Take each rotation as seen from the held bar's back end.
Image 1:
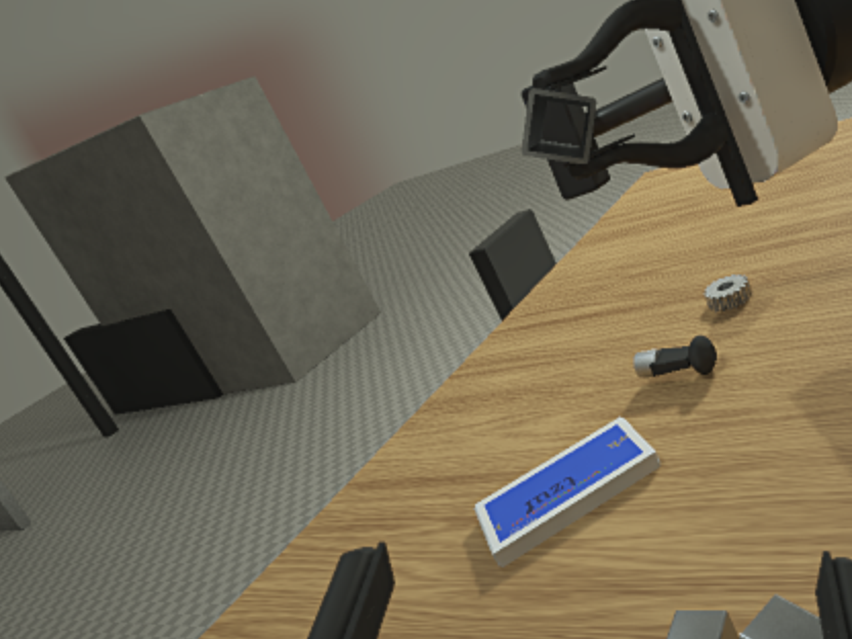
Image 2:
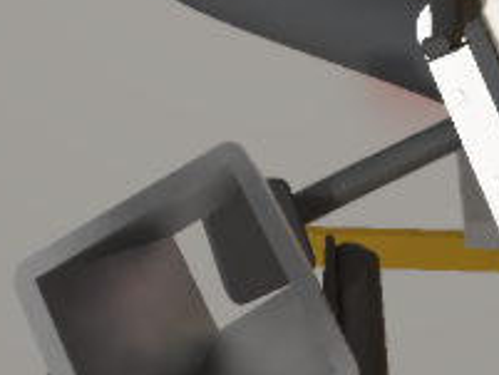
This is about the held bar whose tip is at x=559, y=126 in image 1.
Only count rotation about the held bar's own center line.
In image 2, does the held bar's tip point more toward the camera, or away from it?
Away
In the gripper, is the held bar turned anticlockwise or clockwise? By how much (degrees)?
31 degrees anticlockwise
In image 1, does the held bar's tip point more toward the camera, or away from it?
Toward
